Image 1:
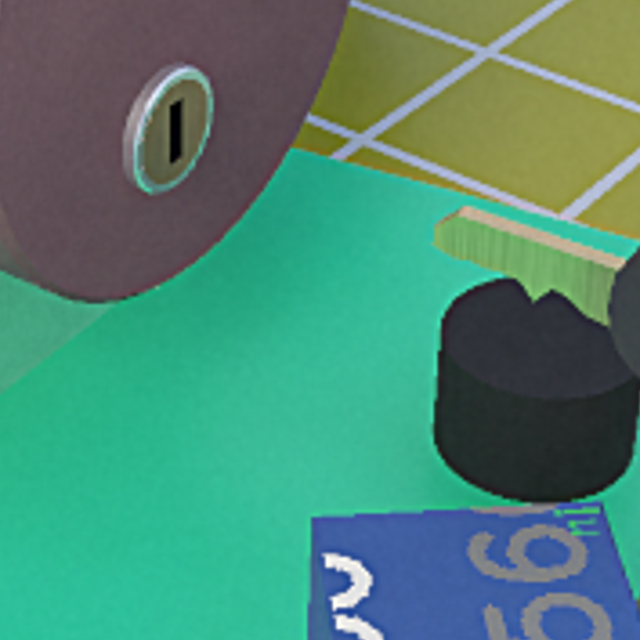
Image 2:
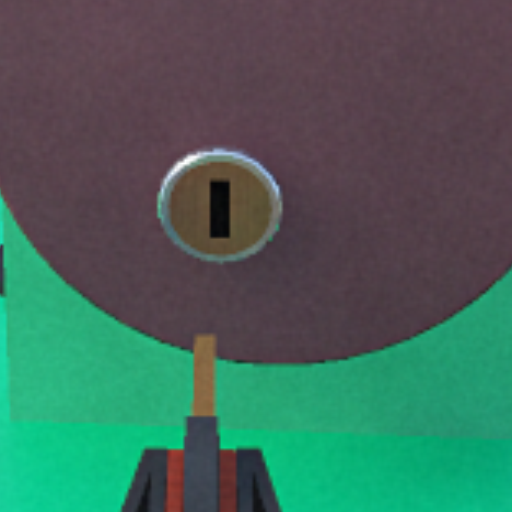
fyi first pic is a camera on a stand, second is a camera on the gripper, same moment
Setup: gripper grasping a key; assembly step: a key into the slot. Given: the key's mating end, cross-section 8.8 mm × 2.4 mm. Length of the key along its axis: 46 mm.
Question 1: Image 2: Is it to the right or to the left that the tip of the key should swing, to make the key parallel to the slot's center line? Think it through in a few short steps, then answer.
Tip at x=205, y=354
30 mm back along its center line: x=202, y=502
If it were straight, that would be at x=190, y=502
The difference has a component of 11.8 px to the right
At about 9.59 px/mm, that's 11.8 / 9.59 = 1.2 mm
Its back end leans asin(1.2 / 30) = 2° that way, so its tip points to the left
So: Right
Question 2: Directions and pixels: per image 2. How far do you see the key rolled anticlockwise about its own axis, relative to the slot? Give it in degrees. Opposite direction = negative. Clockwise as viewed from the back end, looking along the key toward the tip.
1
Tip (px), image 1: x=437, y=231
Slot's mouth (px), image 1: x=175, y=131
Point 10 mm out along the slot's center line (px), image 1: x=237, y=155
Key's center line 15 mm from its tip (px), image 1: x=547, y=269
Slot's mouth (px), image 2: x=219, y=208
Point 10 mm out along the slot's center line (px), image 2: x=216, y=240
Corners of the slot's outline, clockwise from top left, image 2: x=210, y=179, x=230, y=179, x=229, y=238, x=209, y=237
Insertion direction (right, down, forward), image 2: [0.04, -0.40, 0.92]
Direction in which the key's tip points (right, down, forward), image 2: [0.00, -0.39, 0.92]
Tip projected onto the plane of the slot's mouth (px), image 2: x=219, y=209
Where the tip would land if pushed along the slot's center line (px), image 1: x=175, y=132
